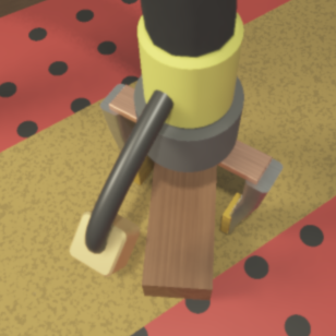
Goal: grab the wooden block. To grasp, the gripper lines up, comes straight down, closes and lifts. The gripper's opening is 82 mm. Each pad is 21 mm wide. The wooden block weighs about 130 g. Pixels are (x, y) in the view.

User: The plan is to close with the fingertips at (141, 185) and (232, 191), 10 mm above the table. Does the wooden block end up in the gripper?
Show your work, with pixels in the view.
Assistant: Way in: clear.
The fingers overlap it by 21 mm from their tips.
Width at the pads: 54 mm
Once gripped, the pads press on it head-on.
Weight: about 130 g
Center of mass: (181, 223), 37 mm horizontally from the middle of where it's gripped
The pads can hold that.
Answer: Yes
